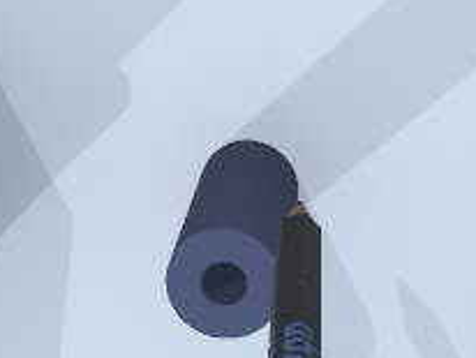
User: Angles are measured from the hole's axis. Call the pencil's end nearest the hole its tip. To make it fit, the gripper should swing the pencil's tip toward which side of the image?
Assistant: Right
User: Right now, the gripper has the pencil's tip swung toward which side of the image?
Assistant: Left
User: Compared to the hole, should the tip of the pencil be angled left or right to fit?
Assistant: Right.
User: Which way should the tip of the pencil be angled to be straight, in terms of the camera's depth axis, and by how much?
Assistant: Away from the camera, 2°
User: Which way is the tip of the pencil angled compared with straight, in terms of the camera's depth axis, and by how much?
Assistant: Toward the camera, 2°
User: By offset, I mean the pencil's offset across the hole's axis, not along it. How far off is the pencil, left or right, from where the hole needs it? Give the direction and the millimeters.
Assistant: 10 mm right
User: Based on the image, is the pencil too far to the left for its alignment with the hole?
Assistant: No
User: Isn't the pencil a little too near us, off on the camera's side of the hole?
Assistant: Yes
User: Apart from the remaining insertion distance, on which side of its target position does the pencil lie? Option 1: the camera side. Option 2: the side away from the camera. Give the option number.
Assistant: 1
